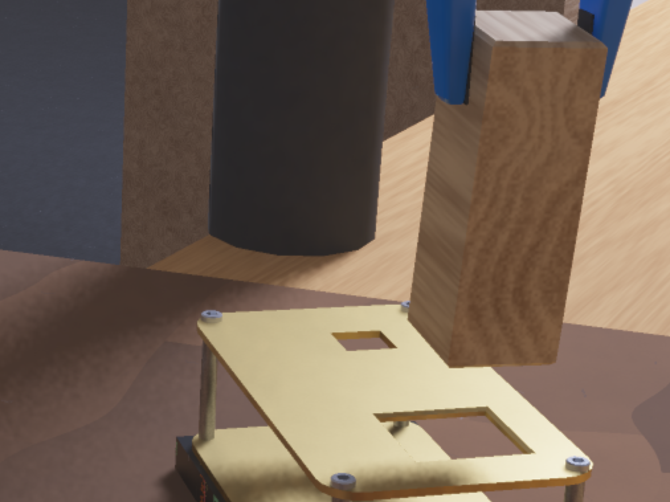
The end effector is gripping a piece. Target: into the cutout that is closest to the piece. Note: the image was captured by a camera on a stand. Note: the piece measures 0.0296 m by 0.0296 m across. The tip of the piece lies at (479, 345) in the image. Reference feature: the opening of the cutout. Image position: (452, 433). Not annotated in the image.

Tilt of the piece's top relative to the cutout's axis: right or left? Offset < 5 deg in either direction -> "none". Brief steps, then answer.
Lower end at (479, 345)
50 mm back along its center line: (507, 159)
If it were straight, that would be at (498, 156)
The difference has a component of 9.5 px right
At about 4.05 px/mm, that's 9.5 / 4.05 = 2.3 mm
Its top leans asin(2.3 / 50) = 3° that way, so its lower end points left
Final answer: none

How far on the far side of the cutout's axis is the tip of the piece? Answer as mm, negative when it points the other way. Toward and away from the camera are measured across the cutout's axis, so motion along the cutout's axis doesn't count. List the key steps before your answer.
Lower end at (479, 345), cutout at (452, 433)
Gap along the axis ≈ 27.3 mm
Pushed straight in, it lands at (470, 442)
Its miss has a component of 7.7 px closer to the camera
Scale that way ≈ 1.43 px/mm
Offset = 7.7 / 1.43 = 5.4 mm
Final answer: -5.4
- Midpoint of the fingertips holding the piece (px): (519, 100)
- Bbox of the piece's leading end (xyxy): [412, 323, 549, 368]
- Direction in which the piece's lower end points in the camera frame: [-0.09, 0.90, 0.43]
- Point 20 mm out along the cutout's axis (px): (459, 362)
